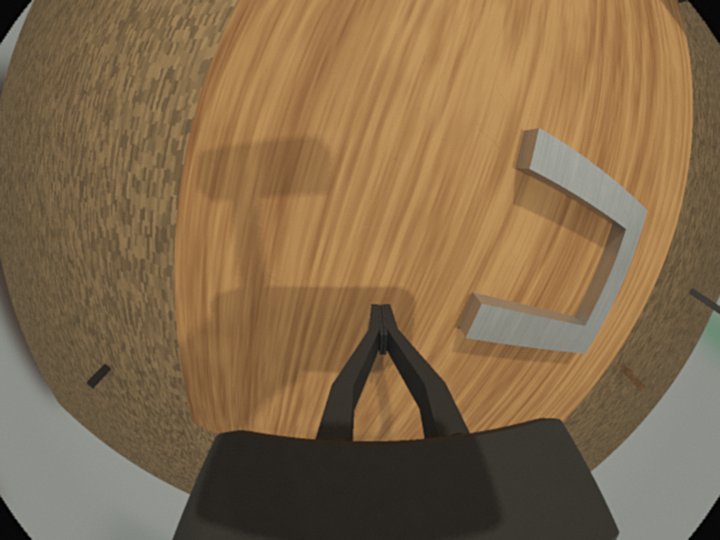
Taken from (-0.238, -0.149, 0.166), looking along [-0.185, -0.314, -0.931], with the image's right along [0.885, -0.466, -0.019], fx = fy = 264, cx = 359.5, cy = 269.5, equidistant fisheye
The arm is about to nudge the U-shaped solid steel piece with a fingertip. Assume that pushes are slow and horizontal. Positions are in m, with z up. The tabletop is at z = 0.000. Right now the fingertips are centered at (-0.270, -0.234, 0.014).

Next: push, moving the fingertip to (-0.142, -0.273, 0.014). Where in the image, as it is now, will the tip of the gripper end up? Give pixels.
(552, 278)

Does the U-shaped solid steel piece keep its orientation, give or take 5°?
Yes.

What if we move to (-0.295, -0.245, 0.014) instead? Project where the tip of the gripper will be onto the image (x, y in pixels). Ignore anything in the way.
(355, 338)

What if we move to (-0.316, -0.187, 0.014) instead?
(286, 284)

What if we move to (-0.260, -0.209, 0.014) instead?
(378, 276)

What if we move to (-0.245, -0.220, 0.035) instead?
(412, 296)
